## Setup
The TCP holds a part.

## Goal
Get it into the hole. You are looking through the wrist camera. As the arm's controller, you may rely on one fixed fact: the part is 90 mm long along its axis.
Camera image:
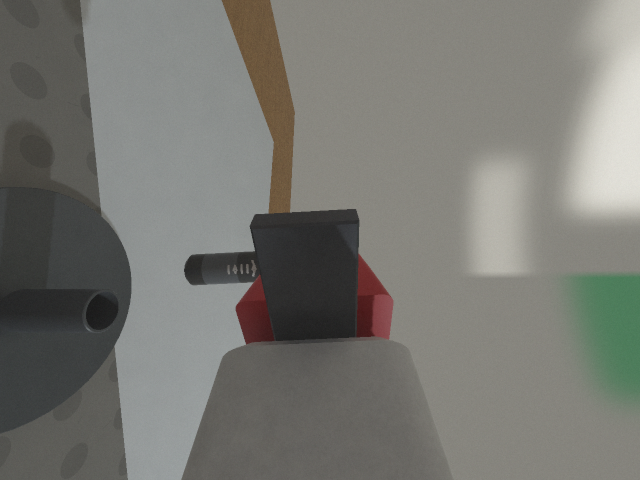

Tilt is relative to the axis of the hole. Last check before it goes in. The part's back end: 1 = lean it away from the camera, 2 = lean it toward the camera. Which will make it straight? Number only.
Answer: 2
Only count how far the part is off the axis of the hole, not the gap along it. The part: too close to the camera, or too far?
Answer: Too far
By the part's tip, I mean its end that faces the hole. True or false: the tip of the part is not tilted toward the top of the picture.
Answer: True
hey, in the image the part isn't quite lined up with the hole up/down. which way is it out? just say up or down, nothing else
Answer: up
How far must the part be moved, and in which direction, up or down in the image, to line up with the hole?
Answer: 20.7 mm down
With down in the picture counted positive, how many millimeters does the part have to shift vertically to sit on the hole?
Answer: 20.7 mm
